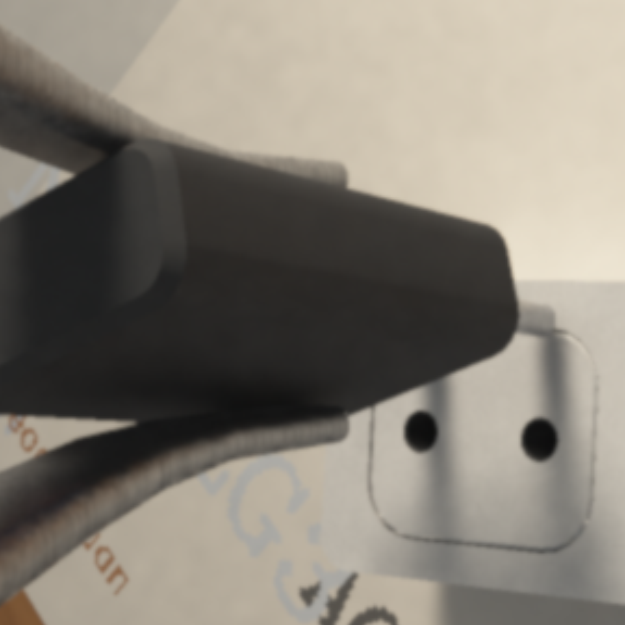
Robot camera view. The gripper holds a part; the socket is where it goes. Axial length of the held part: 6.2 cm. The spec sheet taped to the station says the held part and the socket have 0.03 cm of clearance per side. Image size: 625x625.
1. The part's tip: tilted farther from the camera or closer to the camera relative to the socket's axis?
Closer

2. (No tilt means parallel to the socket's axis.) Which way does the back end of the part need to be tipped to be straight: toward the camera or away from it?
The back end needs to be tipped toward the camera.

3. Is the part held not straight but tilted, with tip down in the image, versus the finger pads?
Yes

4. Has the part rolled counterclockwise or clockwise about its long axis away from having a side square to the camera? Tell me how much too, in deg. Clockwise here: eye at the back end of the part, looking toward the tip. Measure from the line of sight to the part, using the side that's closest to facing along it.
Counterclockwise, 25 deg

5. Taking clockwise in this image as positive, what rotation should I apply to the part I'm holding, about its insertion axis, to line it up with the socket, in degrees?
+20°

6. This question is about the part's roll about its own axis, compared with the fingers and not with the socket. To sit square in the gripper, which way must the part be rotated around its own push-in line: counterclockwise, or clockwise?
It must be rotated clockwise, by 20 degrees.

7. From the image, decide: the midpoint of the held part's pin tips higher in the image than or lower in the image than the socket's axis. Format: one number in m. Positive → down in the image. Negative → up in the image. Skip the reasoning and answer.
-0.0120

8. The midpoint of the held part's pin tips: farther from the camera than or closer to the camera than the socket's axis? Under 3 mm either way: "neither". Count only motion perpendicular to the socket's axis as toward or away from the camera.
neither

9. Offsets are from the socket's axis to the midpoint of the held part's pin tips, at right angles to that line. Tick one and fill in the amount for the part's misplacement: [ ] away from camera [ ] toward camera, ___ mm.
Toward camera, 2.1 mm

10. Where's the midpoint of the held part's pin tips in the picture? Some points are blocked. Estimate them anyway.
(488,344)

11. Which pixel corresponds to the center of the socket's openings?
(478,435)

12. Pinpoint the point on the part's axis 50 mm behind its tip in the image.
(149,294)

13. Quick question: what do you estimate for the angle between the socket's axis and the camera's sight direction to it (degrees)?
37 deg

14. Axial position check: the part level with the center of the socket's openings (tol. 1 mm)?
Yes

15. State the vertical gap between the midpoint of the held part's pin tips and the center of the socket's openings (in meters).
0.0008 m

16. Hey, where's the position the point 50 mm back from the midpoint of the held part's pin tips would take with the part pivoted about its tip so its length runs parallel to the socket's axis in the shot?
(174,332)

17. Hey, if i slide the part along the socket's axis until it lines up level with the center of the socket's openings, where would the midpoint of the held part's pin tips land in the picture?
(492,344)
